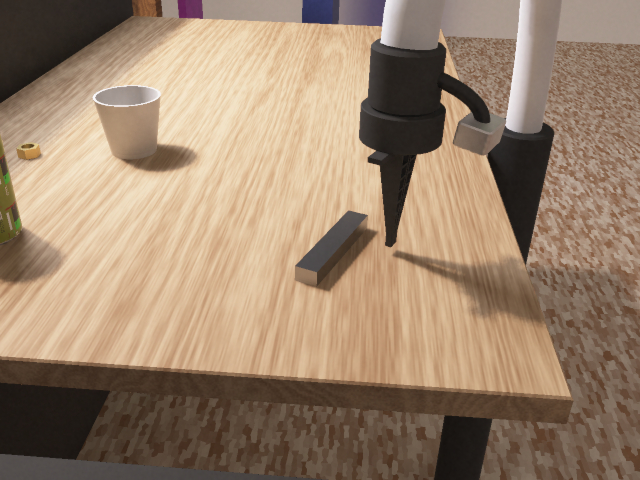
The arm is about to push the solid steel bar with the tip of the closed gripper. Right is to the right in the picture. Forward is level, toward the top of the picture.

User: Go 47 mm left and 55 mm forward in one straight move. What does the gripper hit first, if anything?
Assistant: The solid steel bar
